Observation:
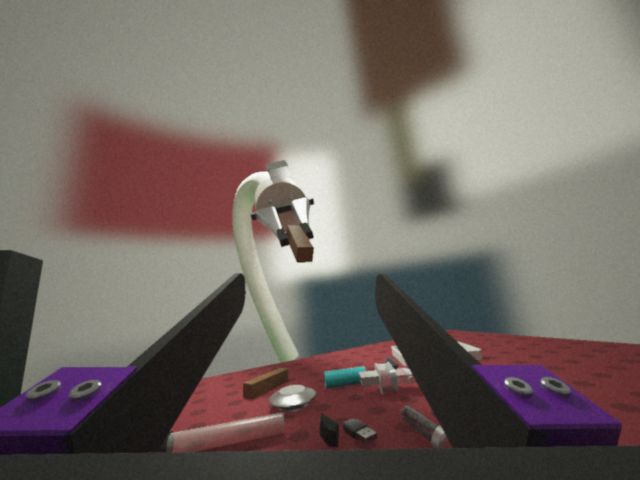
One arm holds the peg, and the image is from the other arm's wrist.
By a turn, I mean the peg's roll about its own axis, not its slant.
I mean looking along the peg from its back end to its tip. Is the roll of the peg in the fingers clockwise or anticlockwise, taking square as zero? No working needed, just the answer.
Anticlockwise
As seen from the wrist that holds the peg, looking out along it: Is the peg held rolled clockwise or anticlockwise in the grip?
Anticlockwise
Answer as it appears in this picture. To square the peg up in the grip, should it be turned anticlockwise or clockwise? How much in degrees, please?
Anticlockwise, 17°
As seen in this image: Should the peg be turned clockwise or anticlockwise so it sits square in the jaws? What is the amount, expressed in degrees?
Anticlockwise, 17°
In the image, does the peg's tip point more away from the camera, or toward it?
Toward
